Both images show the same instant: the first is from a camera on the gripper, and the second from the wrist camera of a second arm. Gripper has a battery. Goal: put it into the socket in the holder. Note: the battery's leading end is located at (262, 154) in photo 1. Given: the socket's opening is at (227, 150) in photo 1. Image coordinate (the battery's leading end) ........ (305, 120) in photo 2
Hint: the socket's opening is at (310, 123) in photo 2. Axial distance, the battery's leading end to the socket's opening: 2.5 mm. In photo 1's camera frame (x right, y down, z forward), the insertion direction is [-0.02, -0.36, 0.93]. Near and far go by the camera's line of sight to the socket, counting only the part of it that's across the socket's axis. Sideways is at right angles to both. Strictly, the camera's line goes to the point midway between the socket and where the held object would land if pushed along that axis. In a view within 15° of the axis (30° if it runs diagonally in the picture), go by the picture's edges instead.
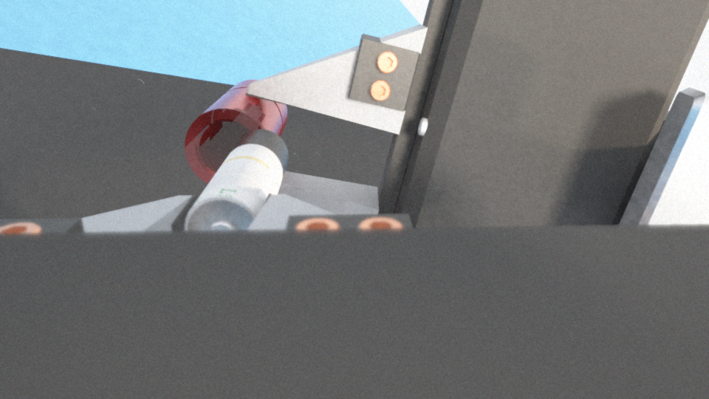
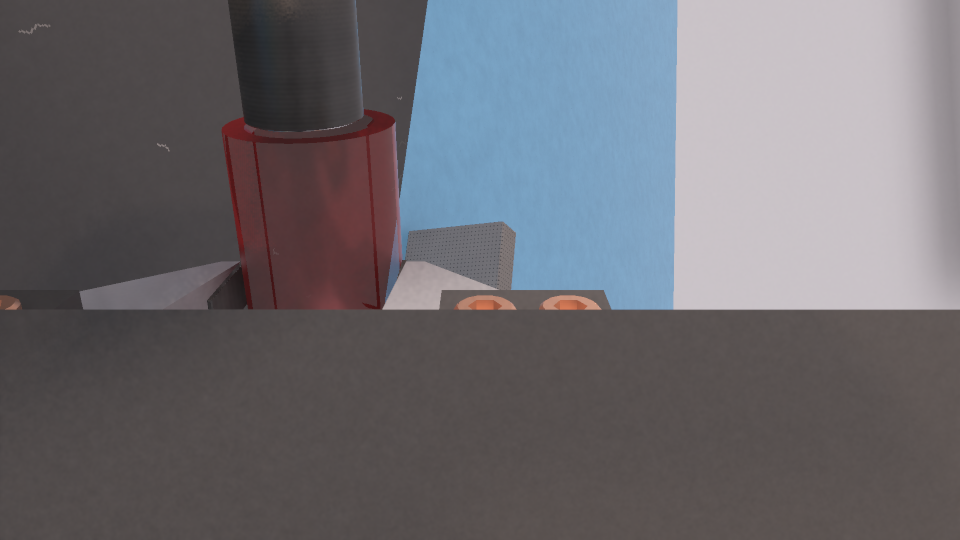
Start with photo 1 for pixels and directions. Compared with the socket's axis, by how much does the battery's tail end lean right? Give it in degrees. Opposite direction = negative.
0
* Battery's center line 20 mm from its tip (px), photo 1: (249, 179)
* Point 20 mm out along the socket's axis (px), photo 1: (210, 173)
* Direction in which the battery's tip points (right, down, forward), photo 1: [-0.02, -0.36, 0.93]
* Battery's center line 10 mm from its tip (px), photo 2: (296, 35)
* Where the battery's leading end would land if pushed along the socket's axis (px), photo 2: (307, 140)
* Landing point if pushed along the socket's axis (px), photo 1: (263, 152)
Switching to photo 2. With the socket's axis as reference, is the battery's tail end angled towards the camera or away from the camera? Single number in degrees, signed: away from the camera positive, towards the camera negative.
0
